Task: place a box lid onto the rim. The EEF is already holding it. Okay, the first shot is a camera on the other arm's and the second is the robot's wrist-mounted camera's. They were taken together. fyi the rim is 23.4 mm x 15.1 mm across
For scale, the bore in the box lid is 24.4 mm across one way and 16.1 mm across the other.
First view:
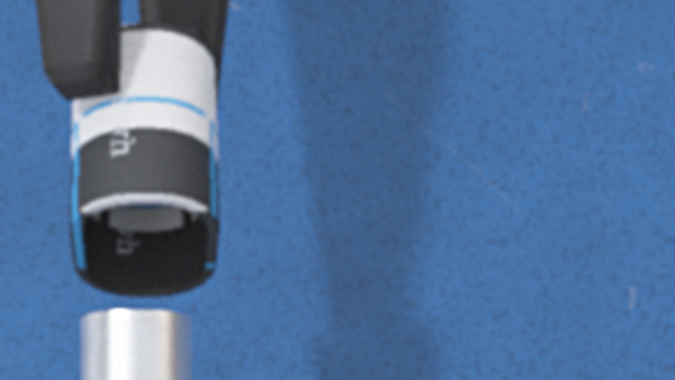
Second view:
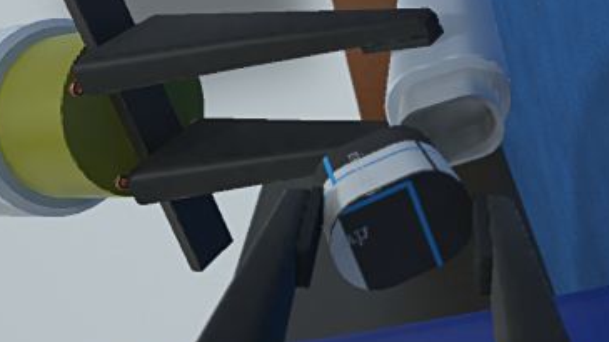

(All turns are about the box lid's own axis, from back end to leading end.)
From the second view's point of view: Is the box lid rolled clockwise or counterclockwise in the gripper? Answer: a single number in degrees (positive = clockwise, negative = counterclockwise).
-22
